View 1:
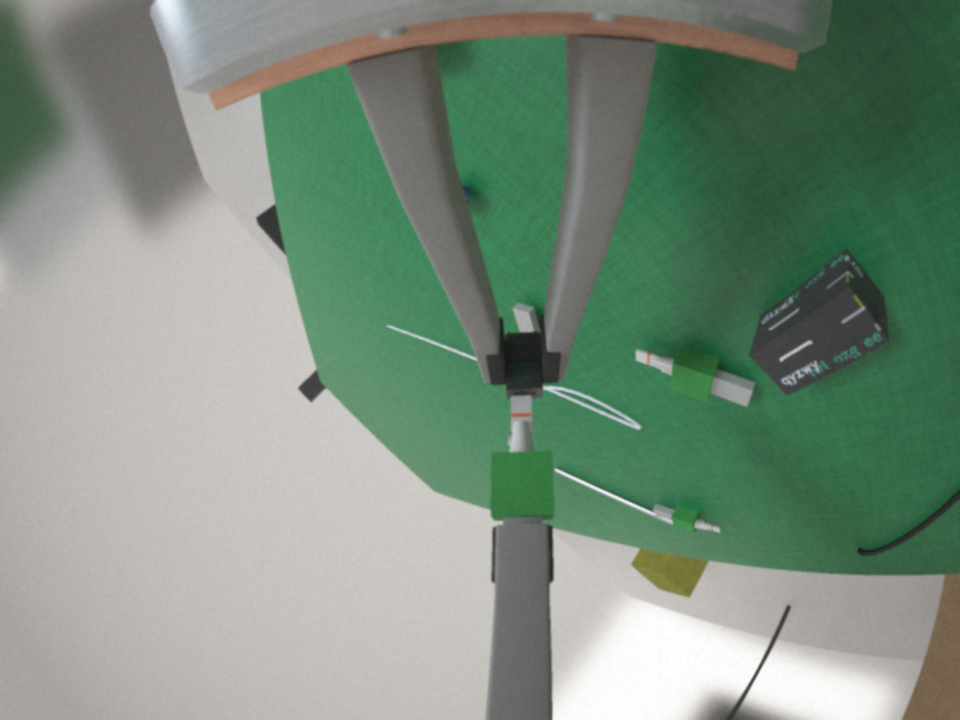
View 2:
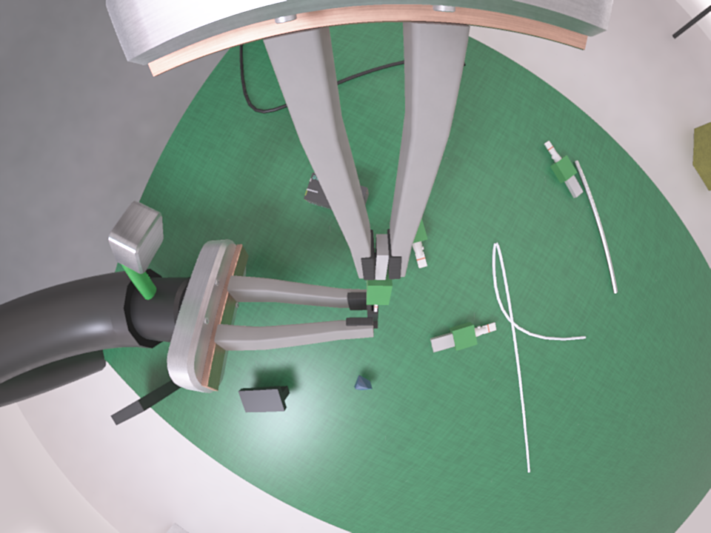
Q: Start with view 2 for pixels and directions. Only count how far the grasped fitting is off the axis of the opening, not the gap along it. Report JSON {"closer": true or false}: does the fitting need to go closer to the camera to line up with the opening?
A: {"closer": false}
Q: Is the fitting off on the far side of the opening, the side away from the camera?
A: No
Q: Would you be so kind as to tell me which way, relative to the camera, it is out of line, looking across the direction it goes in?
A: Toward the camera
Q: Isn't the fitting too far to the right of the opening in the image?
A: Yes
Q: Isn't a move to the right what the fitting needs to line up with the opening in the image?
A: No
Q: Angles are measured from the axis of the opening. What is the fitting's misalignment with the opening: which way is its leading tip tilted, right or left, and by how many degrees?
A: Left, 2.7 degrees
